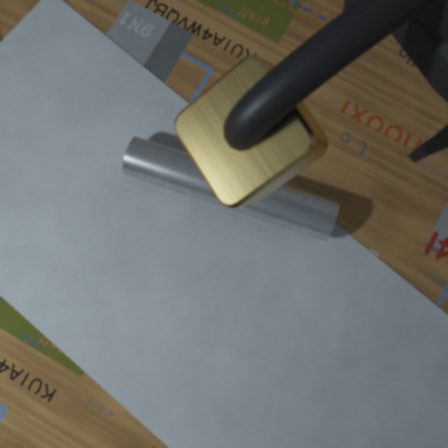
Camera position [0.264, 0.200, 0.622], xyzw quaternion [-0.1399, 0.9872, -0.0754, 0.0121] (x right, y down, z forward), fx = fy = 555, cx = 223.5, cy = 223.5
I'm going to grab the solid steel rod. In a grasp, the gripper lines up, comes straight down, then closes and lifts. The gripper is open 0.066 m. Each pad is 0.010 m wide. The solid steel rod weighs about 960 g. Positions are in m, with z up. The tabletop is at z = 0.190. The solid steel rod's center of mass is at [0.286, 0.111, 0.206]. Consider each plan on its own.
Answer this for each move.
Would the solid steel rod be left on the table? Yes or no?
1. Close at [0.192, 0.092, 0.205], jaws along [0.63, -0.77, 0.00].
Yes
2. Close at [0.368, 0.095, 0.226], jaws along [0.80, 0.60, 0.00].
Yes
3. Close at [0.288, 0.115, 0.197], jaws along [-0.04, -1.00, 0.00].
No
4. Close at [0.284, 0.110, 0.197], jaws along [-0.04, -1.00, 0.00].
No
